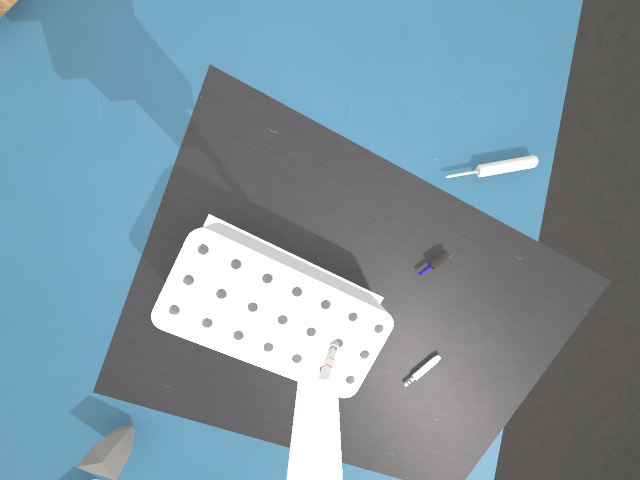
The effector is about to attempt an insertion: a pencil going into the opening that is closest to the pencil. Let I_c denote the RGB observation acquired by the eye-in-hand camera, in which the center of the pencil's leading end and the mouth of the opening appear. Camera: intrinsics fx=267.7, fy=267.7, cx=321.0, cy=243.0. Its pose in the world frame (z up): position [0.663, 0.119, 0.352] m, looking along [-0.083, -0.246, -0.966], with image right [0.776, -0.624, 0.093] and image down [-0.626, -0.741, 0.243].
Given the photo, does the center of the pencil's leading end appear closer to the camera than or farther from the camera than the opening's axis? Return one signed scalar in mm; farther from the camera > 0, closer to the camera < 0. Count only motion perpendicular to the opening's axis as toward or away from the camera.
-1.2
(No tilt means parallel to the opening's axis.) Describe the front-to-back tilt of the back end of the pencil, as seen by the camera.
Leaning toward the camera
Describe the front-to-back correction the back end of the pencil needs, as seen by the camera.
Leaning away from the camera
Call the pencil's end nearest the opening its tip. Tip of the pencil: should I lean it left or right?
Left.
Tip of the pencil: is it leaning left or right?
Right.
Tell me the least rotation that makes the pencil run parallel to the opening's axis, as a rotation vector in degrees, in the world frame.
[21, 3, -2]
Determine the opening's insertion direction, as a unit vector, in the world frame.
[-0.08, -0.03, -1.00]
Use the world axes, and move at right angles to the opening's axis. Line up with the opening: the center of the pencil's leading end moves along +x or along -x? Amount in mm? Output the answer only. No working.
+x, 2.6 mm
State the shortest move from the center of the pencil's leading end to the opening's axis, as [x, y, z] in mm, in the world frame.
[2.6, -2.3, -0.1]
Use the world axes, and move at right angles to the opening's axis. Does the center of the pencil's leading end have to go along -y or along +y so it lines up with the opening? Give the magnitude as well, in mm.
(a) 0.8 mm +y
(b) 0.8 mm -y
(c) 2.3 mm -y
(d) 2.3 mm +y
c
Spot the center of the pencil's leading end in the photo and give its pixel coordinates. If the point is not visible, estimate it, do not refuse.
[334, 344]
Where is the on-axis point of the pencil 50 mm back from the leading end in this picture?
[328, 367]
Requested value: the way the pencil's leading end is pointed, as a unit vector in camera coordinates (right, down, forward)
[0.14, 0.08, 0.99]
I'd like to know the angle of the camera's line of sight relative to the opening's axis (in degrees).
32°
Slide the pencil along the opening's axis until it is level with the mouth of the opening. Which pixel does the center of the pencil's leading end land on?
[334, 344]
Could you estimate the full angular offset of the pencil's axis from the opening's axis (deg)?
21°
